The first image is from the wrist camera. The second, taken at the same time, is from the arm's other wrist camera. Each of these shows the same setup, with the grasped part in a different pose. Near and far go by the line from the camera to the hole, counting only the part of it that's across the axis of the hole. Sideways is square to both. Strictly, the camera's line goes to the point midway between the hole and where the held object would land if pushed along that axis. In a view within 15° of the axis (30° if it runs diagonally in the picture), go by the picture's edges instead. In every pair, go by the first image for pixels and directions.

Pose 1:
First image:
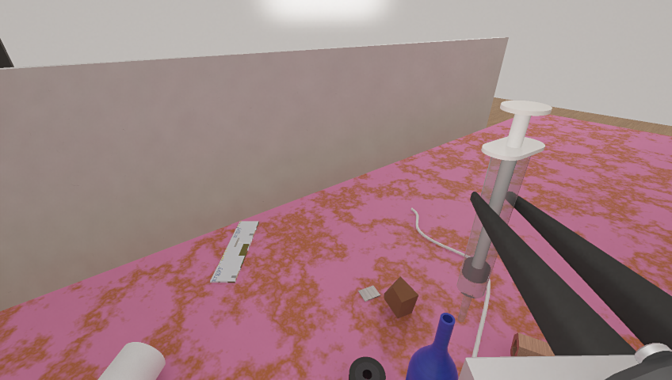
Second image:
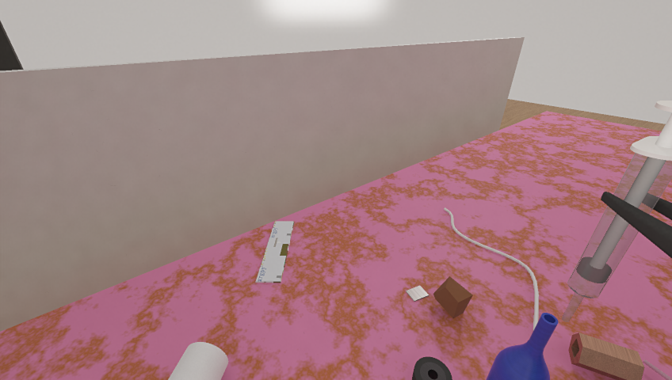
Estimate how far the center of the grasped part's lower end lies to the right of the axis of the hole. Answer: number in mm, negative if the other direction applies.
+6.3
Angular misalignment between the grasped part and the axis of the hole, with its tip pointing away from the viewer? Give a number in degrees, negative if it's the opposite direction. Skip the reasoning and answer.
+1
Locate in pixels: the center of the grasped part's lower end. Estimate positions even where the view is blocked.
(460, 319)
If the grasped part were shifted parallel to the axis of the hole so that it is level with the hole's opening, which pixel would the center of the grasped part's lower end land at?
(460, 322)
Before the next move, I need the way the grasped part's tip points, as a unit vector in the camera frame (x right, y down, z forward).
[0.02, 0.87, 0.49]

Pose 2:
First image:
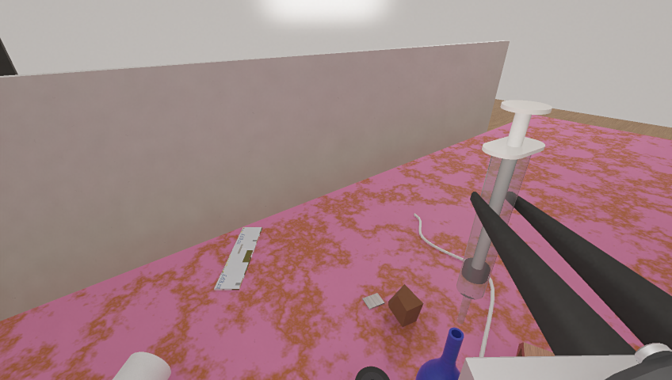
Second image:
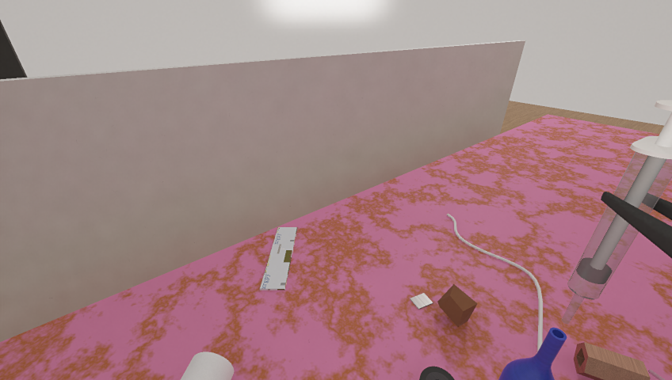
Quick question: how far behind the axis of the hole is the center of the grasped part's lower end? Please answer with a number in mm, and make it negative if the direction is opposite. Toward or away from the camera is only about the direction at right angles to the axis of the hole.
0.0
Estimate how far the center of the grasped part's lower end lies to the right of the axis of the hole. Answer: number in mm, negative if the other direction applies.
0.0
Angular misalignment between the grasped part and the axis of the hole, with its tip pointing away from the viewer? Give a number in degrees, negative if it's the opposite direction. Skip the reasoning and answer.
0
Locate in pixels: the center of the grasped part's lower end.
(460, 321)
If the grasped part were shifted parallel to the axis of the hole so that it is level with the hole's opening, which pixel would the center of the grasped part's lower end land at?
(456, 333)
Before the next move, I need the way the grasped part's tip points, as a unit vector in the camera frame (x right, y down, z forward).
[0.01, 0.88, 0.48]

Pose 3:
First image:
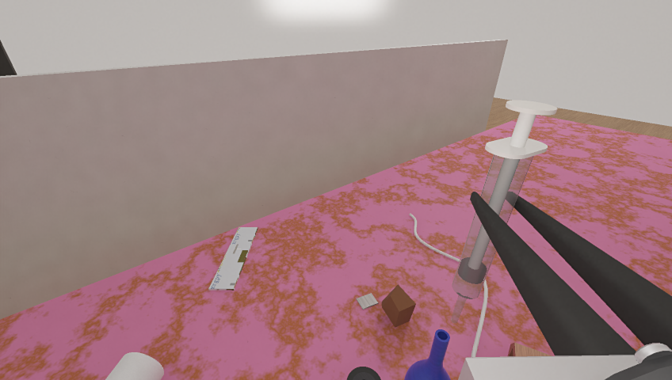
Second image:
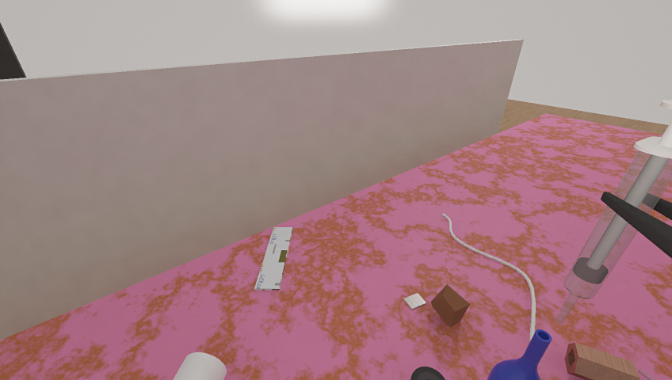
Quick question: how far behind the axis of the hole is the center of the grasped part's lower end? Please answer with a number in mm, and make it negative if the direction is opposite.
+2.2
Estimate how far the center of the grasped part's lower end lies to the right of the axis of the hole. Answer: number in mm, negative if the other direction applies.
+3.5
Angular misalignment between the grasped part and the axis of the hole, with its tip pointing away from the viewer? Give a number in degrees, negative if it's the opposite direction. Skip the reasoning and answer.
-1
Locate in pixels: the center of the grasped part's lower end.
(454, 320)
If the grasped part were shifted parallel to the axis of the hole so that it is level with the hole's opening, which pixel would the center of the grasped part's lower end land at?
(449, 335)
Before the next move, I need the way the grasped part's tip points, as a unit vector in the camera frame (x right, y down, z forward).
[-0.03, 0.87, 0.49]
